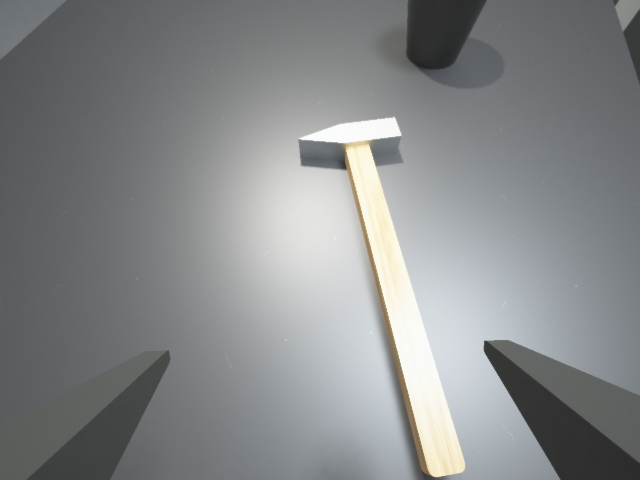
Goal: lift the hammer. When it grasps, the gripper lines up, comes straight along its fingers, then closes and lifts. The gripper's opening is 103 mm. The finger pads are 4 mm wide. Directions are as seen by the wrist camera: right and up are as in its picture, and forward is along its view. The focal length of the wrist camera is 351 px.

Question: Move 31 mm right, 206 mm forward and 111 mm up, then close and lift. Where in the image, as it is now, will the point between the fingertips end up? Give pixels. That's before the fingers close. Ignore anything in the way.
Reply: (356, 157)

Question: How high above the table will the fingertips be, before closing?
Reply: 10 mm

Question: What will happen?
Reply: It's held firmly, and lifts cleanly.

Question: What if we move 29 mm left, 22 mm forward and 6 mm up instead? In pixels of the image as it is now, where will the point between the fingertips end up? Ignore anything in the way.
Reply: (250, 317)

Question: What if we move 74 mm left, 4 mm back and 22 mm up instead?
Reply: (93, 284)

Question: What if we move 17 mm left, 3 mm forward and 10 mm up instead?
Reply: (274, 318)

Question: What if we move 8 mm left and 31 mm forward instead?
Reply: (306, 326)

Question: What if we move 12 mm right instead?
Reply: (362, 349)

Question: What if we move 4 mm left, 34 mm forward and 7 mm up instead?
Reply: (315, 308)

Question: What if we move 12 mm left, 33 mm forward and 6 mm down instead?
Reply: (297, 340)

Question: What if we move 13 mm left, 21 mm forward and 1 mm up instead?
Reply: (292, 331)
